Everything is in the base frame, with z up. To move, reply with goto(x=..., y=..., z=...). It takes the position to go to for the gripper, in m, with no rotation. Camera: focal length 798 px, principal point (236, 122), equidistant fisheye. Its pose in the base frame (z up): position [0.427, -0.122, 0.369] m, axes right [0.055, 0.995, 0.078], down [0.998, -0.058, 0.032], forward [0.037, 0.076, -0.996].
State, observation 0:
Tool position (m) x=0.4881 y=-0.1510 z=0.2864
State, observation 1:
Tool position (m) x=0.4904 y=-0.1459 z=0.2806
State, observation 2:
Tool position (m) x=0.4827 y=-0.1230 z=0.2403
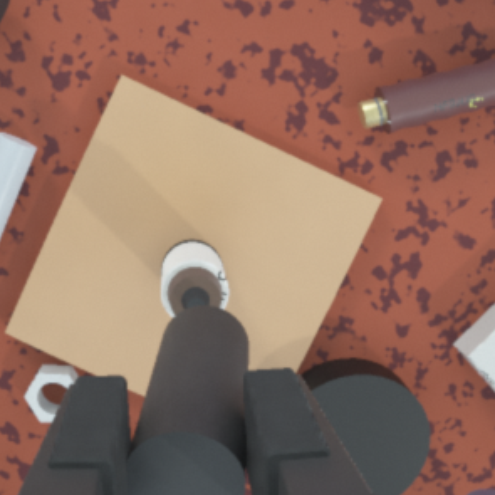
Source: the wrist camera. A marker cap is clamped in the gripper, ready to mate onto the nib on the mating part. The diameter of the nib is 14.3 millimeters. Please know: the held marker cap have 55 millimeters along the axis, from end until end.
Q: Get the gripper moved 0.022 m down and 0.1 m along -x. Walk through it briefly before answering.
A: Now at x=0.4827 y=-0.1230 z=0.2403
Move by x=-0.1000 y=0.0000 z=-0.0220
x: 0.4827 - 0.1000 = 0.3827
y: -0.1230 + 0.0000 = -0.1230
z: 0.2403 - 0.0220 = 0.2183
Answer: goto(x=0.3827, y=-0.1230, z=0.2183)

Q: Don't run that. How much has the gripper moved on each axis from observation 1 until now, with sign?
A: x=-0.0077 y=0.0229 z=-0.0403

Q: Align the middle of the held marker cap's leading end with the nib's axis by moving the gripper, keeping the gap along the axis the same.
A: goto(x=0.4797, y=-0.1241, z=0.2403)
